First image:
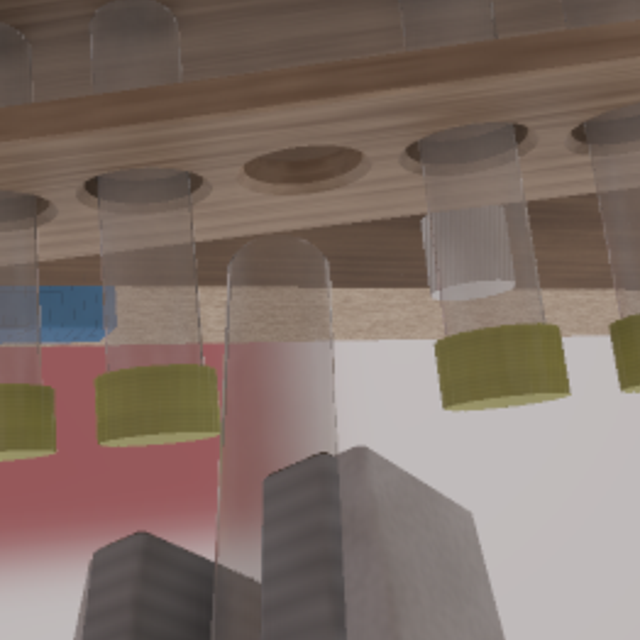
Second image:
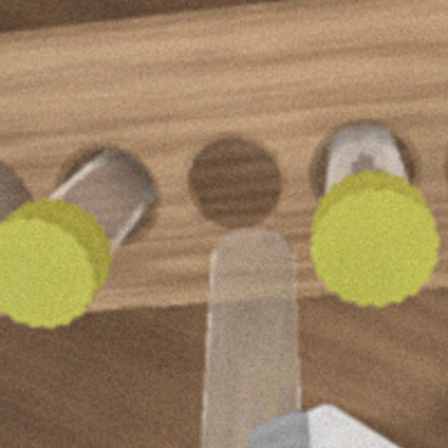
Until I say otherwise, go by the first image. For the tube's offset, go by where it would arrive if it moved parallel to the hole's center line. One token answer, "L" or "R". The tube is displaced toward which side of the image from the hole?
L
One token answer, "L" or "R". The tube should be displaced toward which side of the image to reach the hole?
R
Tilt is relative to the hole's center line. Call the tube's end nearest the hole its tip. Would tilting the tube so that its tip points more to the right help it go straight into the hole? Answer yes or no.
no
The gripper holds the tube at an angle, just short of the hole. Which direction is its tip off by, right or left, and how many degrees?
Right, 4 degrees
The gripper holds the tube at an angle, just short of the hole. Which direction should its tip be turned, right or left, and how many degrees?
Left, 4 degrees
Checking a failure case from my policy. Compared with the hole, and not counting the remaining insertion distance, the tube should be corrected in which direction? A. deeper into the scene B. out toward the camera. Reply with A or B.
A
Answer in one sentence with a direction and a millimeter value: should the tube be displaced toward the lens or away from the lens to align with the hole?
It should be displaced 5.7 mm away from the lens.
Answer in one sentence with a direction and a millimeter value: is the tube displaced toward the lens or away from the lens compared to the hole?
It is displaced 5.7 mm toward the lens.
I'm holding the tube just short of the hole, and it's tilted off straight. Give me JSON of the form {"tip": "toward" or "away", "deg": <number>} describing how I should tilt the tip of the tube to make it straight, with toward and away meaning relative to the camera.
{"tip": "toward", "deg": 27}
